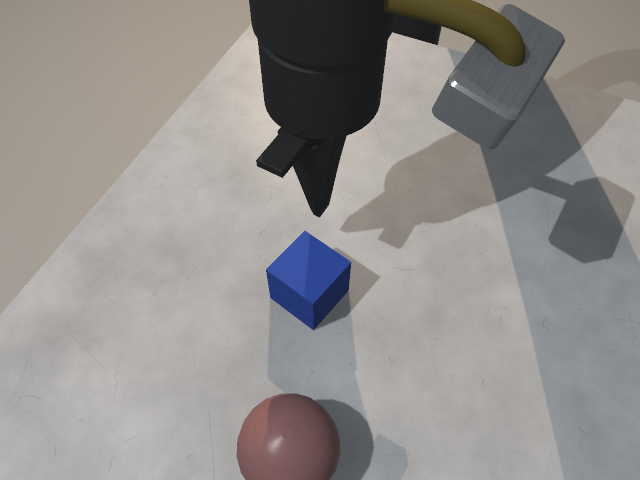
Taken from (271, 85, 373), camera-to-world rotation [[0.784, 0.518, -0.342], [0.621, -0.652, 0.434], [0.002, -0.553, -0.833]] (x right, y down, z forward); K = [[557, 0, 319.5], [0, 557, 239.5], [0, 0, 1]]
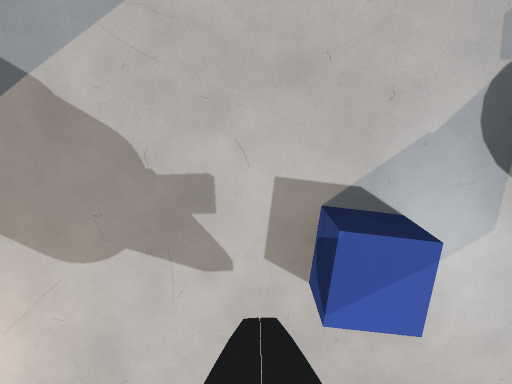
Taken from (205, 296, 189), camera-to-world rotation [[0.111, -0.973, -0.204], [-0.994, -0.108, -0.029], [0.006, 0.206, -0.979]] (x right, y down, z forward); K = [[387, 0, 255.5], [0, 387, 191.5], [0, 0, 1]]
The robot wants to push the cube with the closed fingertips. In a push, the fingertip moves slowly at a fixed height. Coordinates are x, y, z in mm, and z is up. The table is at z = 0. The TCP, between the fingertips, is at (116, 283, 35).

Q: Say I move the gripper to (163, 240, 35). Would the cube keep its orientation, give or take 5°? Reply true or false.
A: false

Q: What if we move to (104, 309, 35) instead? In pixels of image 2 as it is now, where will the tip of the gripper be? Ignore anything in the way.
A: (199, 340)

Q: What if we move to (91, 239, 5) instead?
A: (335, 342)

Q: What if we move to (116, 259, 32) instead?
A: (313, 323)

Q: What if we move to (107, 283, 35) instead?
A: (257, 339)
